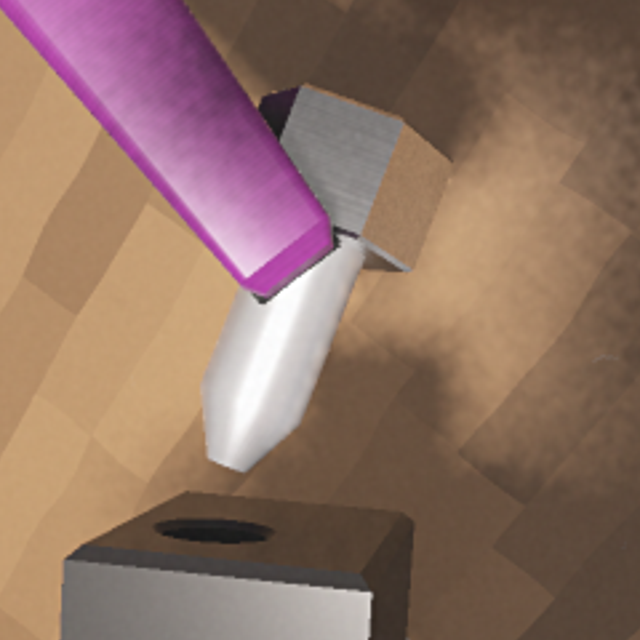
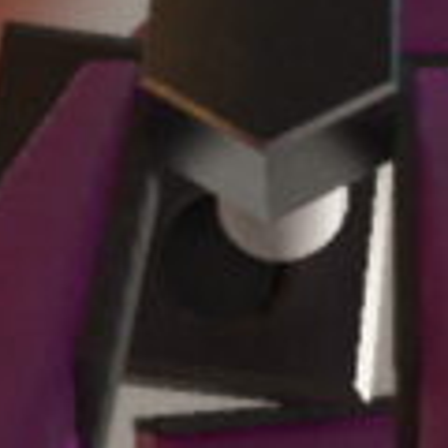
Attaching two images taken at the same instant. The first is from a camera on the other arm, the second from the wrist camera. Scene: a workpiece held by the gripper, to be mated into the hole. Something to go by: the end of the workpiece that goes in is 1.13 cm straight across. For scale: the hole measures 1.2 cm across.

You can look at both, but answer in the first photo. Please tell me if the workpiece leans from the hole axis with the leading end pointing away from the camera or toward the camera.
toward
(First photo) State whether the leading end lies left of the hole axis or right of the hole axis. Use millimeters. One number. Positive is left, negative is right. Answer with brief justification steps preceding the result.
Leading end at [226, 465], hole at [215, 530]
Gap along the axis ≈ 7.8 mm
Pushed straight in, it lands at [222, 539]
Its miss has a component of 7.7 px right
Scale that way ≈ 9.37 px/mm
Offset = 7.7 / 9.37 = 0.8 mm
Answer: -0.8
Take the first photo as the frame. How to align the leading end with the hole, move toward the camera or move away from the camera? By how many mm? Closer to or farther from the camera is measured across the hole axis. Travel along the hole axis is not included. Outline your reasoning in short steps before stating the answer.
Leading end at [226, 465], hole at [215, 530]
Gap along the axis ≈ 7.8 mm
Pushed straight in, it lands at [222, 539]
Its miss has a component of 8.5 px toward the camera
Scale that way ≈ 1.84 px/mm
Offset = 8.5 / 1.84 = 4.6 mm
Answer: away, 4.6 mm
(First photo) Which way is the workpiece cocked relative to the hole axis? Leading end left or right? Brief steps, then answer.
Leading end at [226, 465]
30 mm back along its center line: [330, 199]
If it were straight, that would be at [243, 175]
The difference has a component of 89.3 px right
At about 9.61 px/mm, that's 89.3 / 9.61 = 9.3 mm
Its rear end leans asin(9.3 / 30) = 18° that way, so its leading end points left
Answer: left
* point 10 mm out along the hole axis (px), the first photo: [220, 438]
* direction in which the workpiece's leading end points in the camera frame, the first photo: [-0.36, 0.93, -0.03]
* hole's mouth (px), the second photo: [226, 254]
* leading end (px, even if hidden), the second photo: [283, 229]
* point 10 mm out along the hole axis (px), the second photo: [235, 243]
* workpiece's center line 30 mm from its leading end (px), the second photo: [275, 70]
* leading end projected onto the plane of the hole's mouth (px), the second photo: [274, 239]
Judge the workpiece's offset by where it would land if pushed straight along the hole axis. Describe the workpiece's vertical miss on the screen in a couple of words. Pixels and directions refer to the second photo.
Too far up
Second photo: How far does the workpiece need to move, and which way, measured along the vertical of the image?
1.5 mm toward the bottom
